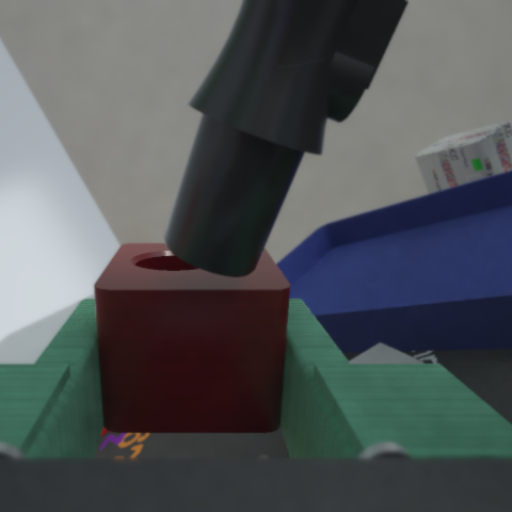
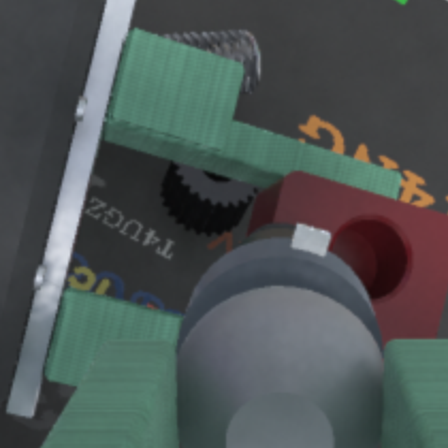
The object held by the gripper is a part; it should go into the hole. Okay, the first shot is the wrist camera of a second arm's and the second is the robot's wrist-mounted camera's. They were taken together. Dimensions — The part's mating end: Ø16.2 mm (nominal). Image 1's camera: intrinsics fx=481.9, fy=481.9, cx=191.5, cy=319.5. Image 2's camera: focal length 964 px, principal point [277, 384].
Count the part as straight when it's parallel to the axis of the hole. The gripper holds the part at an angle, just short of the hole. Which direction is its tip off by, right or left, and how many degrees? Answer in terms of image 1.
Left, 18 degrees

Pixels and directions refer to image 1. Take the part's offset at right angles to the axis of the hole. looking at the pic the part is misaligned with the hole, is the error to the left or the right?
to the right

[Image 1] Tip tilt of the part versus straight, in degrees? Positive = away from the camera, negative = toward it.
+9°

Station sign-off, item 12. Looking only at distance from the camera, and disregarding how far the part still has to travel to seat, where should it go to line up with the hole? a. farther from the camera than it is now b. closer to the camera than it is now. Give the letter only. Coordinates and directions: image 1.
a

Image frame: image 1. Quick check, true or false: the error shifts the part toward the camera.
True
